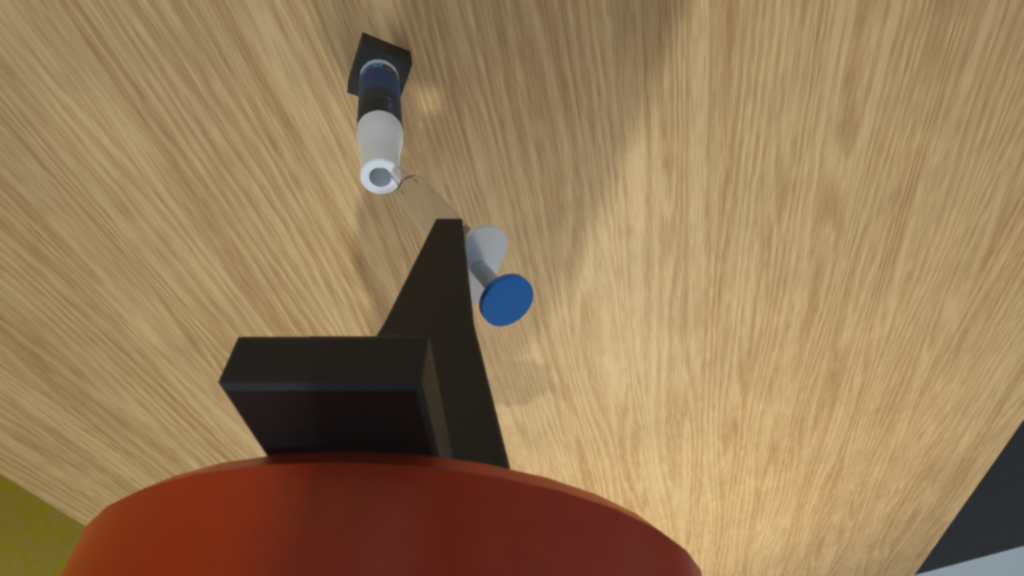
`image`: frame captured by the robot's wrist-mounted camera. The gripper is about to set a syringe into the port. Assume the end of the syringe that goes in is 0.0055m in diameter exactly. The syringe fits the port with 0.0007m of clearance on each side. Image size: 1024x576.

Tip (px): (397, 173)
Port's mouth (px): (380, 177)
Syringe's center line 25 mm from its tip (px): (426, 206)
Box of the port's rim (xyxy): [368, 167, 391, 186]
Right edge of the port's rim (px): (391, 177)
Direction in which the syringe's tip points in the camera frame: [-0.45, -0.51, 0.73]
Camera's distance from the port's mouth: 18.6 cm
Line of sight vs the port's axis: 30°
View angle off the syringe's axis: 27°
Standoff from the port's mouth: 4.7 mm
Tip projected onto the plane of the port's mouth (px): (397, 165)
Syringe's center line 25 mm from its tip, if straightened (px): (400, 220)
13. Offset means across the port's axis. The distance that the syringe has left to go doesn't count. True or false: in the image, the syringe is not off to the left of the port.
True
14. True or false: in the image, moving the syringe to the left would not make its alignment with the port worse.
True
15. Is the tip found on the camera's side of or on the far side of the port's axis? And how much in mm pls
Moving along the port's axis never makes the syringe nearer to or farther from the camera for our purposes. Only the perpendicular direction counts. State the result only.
4.2 mm to the camera's side
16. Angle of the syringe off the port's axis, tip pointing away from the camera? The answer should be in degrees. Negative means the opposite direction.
+9
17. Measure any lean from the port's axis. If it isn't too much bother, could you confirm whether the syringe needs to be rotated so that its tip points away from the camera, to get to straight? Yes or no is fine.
No
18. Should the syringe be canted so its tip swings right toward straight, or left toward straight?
Right
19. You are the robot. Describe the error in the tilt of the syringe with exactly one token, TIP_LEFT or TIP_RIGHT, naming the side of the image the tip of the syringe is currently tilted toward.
TIP_LEFT
